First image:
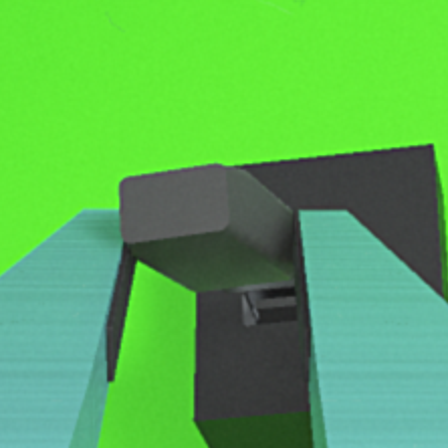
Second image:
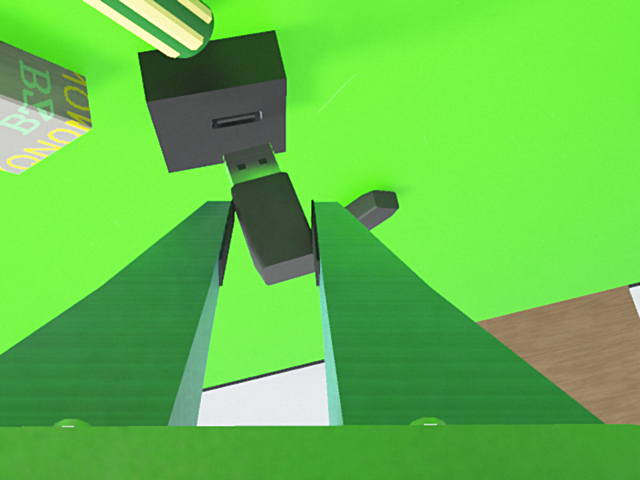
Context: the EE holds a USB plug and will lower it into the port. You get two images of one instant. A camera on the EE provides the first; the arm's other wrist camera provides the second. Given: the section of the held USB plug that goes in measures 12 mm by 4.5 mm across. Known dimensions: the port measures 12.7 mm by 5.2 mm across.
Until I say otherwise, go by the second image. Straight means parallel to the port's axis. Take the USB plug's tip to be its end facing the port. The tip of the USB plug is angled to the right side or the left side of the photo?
It is angled to the left side.

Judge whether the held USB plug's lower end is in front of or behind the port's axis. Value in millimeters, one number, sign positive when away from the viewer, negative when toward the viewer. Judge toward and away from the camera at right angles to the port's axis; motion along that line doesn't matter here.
0

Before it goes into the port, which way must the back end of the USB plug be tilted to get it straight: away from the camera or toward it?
The back end must be tilted 17° away from the camera.

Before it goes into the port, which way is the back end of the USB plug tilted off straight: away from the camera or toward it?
The back end is tilted 17° toward the camera.

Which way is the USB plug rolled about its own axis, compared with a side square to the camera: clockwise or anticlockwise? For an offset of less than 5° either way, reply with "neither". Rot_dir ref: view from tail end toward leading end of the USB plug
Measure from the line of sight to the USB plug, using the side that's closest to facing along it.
clockwise

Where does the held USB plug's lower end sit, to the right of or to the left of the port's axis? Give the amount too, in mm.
right, 1 mm

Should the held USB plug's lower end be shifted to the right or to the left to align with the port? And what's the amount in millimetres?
left, 1 mm

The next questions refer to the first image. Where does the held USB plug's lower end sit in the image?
x=269, y=270

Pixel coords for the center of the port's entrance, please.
x=289, y=304

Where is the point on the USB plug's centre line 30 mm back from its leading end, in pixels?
x=194, y=217

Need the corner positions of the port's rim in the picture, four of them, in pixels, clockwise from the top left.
x=243, y=291, x=336, y=282, x=337, y=316, x=242, y=325

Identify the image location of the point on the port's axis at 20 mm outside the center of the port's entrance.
x=260, y=226

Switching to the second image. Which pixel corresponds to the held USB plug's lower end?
x=247, y=154

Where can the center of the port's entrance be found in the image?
x=236, y=120

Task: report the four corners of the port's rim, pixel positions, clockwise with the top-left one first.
x=210, y=119, x=261, y=110, x=261, y=120, x=212, y=129

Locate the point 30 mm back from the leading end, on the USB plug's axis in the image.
x=281, y=246

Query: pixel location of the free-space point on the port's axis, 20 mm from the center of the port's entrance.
x=251, y=191

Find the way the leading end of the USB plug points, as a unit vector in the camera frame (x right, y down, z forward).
[-0.31, -0.75, 0.58]

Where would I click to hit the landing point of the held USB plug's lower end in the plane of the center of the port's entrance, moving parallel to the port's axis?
x=239, y=118

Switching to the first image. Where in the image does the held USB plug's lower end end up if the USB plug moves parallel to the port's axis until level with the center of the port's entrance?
x=284, y=308

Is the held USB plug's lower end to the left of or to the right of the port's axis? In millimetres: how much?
left, 1 mm
